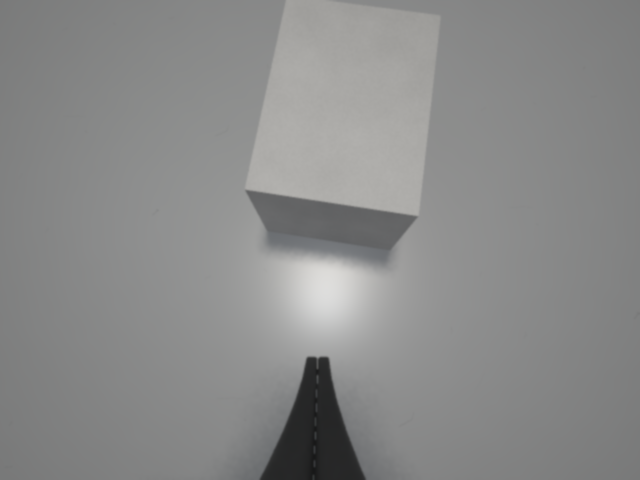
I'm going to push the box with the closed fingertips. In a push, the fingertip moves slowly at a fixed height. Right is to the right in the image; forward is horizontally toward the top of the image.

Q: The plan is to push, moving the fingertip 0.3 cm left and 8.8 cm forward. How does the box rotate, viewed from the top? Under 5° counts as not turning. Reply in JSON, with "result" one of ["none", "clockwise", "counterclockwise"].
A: {"result": "clockwise"}

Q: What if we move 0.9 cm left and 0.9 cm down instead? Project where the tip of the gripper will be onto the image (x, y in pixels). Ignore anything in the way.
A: (293, 363)

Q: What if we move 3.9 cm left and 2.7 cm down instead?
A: (223, 359)

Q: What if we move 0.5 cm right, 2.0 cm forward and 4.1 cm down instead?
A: (328, 310)
